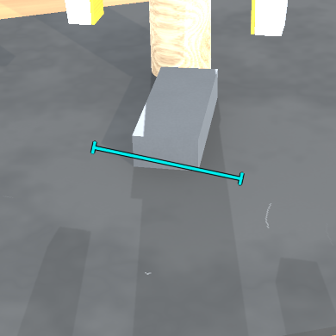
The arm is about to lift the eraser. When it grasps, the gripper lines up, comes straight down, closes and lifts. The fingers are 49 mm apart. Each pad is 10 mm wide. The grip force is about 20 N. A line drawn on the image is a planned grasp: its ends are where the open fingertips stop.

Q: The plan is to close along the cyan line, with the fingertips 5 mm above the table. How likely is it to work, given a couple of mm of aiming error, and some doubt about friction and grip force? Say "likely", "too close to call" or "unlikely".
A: unlikely
